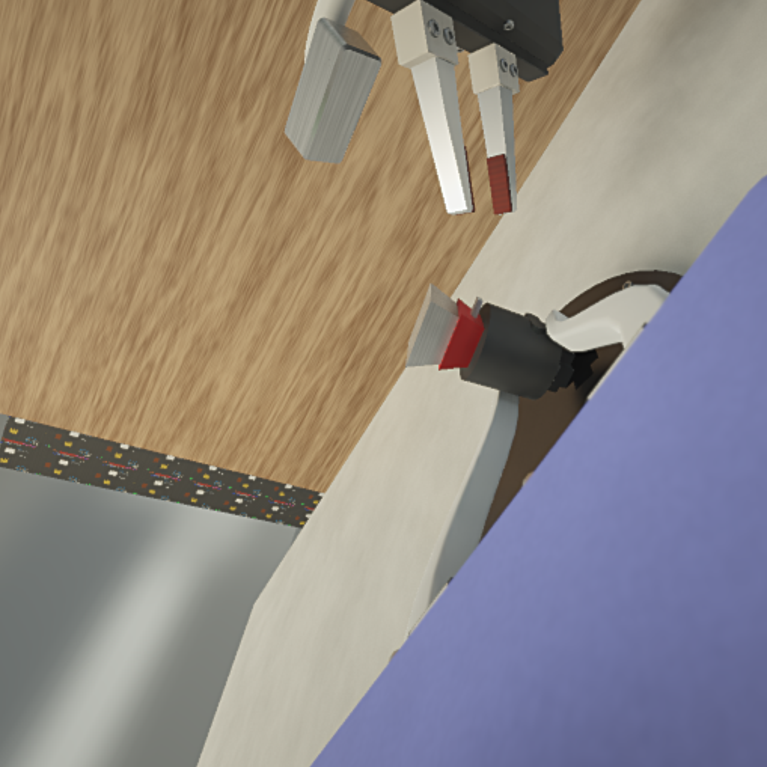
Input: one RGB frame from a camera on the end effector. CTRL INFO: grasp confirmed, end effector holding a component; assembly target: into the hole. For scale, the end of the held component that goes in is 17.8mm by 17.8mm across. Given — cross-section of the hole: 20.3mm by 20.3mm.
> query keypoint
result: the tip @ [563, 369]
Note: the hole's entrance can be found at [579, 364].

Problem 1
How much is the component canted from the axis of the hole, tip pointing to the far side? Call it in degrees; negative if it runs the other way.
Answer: -6
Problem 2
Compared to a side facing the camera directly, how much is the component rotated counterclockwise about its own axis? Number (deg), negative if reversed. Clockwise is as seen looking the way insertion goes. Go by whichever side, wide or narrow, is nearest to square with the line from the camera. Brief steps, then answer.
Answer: Across its tip, its midline runs from [554, 386] to [572, 350]
Square to the camera, that would run from [556, 389] to [569, 348]
So it's rolled about 20° clockwise
=> -20
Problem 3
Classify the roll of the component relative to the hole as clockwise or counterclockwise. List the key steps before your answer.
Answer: Across its tip, its midline runs from [554, 386] to [572, 350]
Matched to the hole, that would run from [553, 383] to [573, 354]
So it's rolled about 16° counterclockwise
=> Counterclockwise
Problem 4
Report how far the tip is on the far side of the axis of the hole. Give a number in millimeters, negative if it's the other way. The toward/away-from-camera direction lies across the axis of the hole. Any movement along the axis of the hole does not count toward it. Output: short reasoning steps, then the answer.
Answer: Tip at [563, 369], hole at [579, 364]
Gap along the axis ≈ 7.6 mm
Pushed straight in, it lands at [577, 376]
Its miss has a component of 3.5 px to the near side
Scale that way ≈ 1.39 px/mm
Offset = 3.5 / 1.39 = 2.5 mm
=> -2.5
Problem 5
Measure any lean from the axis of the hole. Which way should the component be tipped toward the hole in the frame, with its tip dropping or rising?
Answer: dropping
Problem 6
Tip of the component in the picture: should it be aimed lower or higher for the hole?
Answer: lower
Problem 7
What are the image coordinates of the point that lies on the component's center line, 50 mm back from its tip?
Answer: [442, 330]
